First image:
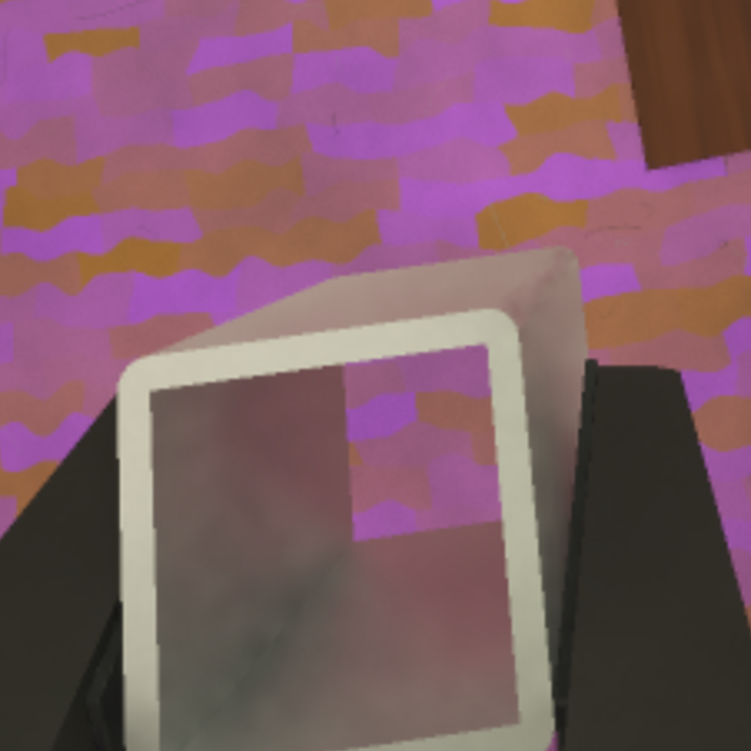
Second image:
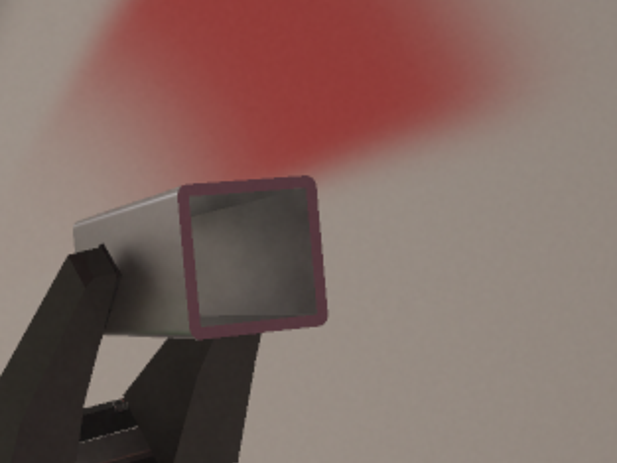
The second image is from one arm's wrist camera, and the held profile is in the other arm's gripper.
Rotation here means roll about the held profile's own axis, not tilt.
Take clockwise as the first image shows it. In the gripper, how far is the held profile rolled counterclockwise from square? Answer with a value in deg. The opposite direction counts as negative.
8

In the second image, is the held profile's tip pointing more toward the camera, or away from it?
toward

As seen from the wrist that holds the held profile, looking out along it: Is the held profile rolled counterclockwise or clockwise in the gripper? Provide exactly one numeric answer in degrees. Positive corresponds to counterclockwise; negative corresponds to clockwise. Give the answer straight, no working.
8

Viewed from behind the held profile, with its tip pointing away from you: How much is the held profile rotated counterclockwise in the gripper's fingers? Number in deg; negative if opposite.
8

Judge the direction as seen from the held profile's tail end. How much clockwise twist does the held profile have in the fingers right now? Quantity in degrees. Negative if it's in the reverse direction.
-8
